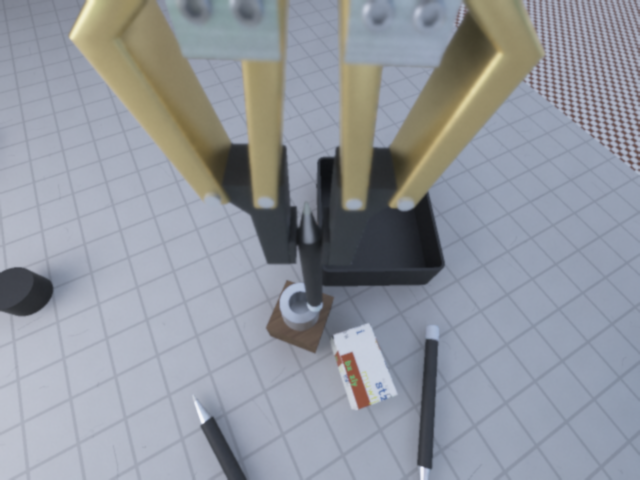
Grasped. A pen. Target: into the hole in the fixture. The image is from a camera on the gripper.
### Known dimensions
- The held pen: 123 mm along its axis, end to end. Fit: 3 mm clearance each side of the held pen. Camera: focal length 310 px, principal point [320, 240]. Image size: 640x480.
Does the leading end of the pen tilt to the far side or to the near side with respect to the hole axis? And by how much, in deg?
0°
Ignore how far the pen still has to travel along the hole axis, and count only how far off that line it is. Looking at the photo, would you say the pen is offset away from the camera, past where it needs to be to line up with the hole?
No
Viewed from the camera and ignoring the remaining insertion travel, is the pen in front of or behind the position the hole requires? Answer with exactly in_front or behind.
in_front
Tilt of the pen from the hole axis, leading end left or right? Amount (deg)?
3° right
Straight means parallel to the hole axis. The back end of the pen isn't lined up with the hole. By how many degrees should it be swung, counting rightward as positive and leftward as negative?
+3°
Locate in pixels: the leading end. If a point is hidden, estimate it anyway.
[315, 304]
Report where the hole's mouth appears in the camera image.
[300, 302]
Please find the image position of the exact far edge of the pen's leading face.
[315, 298]
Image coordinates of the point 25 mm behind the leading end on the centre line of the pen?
[314, 293]
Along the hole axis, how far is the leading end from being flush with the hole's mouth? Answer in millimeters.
3 mm
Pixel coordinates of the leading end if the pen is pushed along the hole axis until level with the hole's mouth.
[315, 305]
